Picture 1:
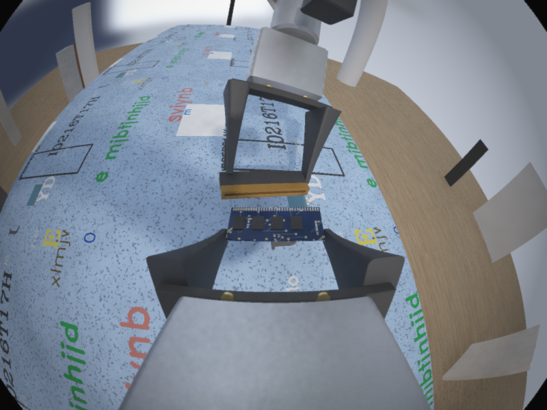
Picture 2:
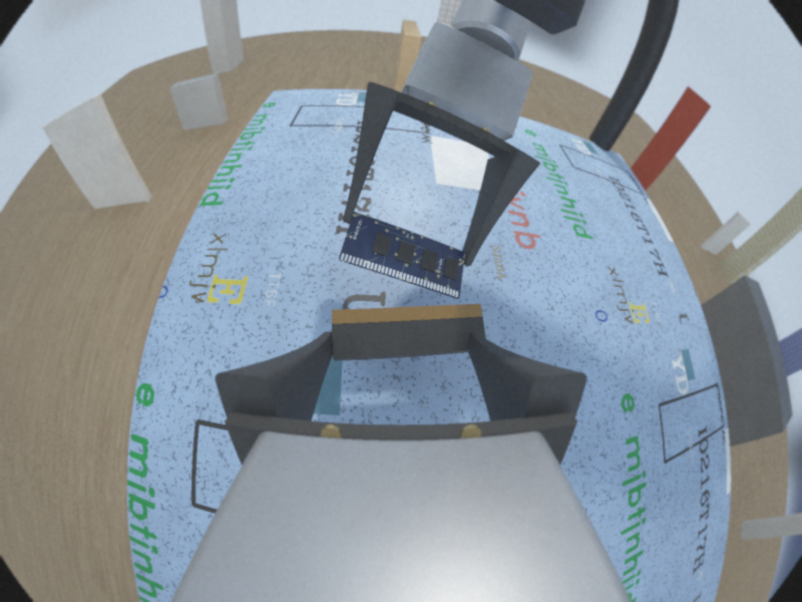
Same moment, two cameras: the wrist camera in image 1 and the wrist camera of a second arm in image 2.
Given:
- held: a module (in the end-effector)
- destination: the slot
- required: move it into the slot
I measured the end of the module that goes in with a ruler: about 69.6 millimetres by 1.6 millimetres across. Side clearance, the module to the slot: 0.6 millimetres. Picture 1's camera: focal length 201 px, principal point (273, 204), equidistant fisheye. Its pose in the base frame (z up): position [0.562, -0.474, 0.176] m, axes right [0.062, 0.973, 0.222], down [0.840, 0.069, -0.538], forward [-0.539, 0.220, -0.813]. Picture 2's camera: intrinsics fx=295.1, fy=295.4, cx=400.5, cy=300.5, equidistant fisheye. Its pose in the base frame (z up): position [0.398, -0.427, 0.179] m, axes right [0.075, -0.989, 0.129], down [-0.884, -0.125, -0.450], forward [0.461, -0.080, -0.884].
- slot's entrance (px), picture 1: (267, 193)
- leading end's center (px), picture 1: (275, 207)
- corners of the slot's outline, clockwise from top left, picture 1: (225, 194), (305, 190), (304, 192), (225, 196)
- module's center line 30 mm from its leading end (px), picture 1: (275, 240)
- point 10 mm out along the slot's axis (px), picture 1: (270, 202)
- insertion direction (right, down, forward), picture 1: [-0.26, -0.75, 0.61]
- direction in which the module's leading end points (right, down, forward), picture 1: [0.01, -0.74, 0.67]
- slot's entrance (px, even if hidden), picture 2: (408, 309)
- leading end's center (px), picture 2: (401, 280)
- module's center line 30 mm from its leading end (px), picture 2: (411, 233)
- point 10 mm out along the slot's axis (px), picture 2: (406, 290)
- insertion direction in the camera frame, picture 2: [0.08, 0.95, -0.31]
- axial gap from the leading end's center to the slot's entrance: 16 mm
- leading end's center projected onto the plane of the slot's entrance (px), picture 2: (404, 309)
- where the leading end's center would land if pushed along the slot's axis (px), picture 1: (270, 193)
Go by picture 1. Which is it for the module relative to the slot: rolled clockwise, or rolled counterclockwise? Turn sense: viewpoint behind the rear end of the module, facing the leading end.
counterclockwise
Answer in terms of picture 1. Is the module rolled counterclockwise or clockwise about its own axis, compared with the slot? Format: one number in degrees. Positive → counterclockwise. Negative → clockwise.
12
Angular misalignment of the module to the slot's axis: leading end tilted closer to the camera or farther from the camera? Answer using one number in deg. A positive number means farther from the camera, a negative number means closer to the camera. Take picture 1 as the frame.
7
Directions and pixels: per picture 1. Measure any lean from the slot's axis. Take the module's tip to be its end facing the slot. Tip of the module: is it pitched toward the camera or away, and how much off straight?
Away, 7°
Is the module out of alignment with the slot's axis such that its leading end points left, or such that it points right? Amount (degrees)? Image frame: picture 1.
right, 14 degrees
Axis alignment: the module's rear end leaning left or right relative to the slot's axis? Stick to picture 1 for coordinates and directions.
left
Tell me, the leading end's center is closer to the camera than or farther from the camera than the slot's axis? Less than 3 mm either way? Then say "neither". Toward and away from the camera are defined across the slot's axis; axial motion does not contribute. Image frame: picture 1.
neither
